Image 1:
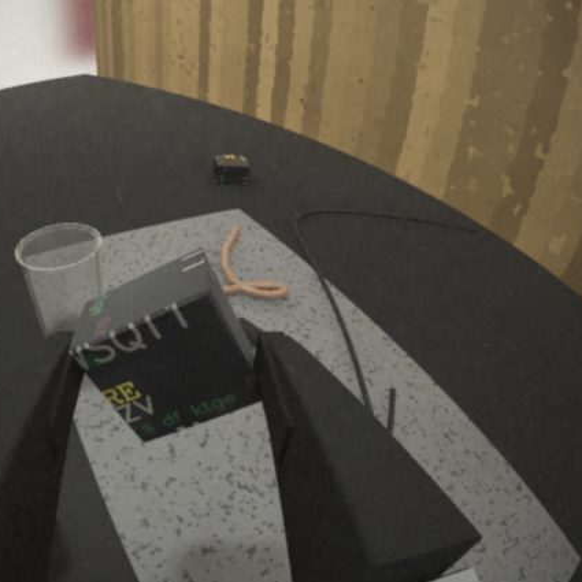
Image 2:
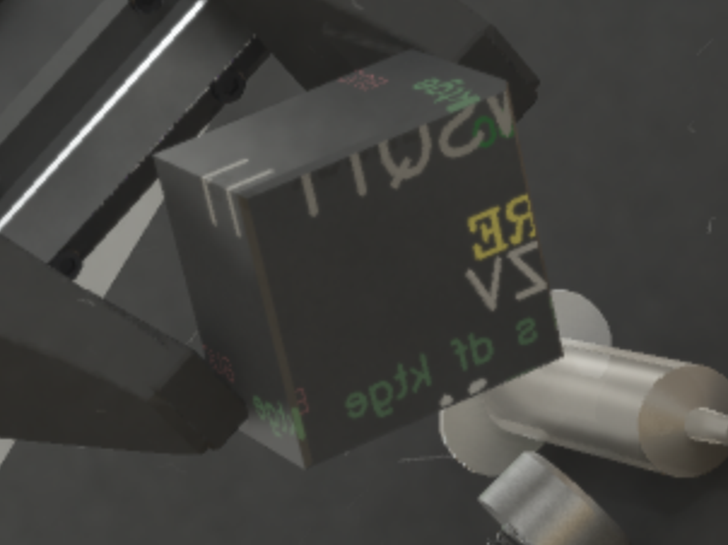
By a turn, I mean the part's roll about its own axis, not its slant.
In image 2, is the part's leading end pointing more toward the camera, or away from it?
toward

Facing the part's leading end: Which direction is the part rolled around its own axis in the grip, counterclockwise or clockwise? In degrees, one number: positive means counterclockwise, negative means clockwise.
-27

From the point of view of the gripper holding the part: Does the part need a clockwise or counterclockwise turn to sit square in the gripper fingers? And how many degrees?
clockwise, 27 deg

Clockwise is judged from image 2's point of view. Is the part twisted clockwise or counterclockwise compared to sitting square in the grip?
clockwise

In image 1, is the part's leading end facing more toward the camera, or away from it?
away
